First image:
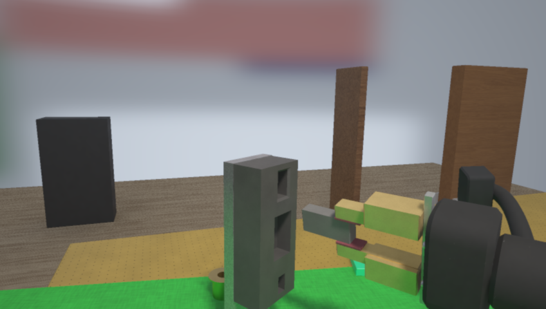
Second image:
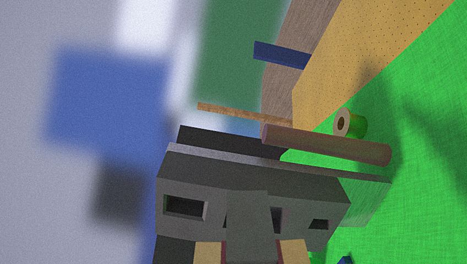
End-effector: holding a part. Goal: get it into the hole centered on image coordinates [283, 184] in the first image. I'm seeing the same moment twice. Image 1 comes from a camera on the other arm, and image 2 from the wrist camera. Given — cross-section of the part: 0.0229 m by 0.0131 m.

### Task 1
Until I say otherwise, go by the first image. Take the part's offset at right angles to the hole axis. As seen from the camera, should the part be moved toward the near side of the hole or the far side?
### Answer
near
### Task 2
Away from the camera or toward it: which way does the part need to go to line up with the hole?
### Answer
toward
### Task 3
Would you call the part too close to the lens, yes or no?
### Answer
No
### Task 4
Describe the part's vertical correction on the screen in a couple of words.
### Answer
Move it up
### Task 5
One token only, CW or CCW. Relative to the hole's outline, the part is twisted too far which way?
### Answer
CCW
